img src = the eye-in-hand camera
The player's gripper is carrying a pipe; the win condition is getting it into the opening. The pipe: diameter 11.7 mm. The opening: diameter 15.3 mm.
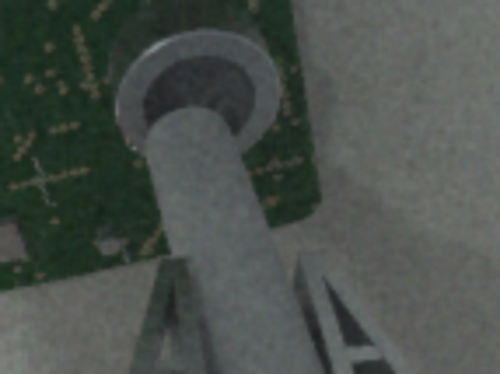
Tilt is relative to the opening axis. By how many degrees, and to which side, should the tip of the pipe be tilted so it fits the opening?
2.2° to the right
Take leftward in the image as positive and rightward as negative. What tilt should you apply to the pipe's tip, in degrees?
-2.2°
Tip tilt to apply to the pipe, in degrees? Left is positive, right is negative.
-2.2°
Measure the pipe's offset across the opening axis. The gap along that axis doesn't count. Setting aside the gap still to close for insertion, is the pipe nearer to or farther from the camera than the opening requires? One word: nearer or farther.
farther
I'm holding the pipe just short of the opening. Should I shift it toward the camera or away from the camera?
I should shift it toward the camera.
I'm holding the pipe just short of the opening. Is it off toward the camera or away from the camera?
It's off away from the camera.
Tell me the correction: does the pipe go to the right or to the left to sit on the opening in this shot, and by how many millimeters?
To the right, 3 millimeters
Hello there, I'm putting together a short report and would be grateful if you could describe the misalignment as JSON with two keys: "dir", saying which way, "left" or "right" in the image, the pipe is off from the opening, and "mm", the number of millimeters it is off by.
{"dir": "left", "mm": 3}
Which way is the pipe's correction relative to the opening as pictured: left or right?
Right
